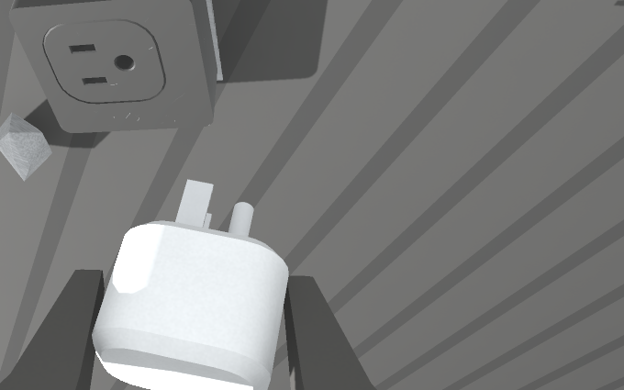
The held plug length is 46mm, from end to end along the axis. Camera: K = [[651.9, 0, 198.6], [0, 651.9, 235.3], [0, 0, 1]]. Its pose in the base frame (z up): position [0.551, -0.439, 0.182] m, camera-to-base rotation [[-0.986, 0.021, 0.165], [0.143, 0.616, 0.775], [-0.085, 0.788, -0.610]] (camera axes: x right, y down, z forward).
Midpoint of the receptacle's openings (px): x=105, y=64
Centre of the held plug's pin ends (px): x=220, y=201
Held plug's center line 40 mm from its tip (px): x=182, y=353
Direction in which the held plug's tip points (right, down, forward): [0.22, -0.83, 0.51]
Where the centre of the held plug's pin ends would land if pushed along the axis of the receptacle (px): x=230, y=53
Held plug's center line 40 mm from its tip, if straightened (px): x=210, y=355
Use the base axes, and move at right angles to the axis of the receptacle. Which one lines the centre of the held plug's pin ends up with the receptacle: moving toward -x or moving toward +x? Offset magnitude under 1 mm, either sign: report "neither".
+x
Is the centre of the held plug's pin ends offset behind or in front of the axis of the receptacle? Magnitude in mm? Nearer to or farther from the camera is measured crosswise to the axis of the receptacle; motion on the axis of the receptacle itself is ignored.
In front, 12.2 mm
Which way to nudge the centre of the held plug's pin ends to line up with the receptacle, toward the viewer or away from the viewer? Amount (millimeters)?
Away, 12.2 mm
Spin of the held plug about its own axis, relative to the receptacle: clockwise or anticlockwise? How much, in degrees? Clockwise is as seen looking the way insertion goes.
Clockwise, 10 degrees
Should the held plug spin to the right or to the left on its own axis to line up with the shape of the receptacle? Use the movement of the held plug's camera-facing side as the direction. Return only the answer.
Left
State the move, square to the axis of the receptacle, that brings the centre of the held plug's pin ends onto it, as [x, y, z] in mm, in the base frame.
[37.7, 1.0, -0.1]
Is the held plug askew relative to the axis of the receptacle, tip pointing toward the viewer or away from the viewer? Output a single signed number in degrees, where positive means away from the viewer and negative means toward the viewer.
-3
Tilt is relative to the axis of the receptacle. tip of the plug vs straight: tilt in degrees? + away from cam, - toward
-3°
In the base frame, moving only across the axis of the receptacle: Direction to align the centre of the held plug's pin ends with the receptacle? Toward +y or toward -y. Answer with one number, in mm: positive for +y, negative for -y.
1.0
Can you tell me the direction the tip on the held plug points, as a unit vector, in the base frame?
[-0.15, -0.08, -0.99]
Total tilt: 9 degrees
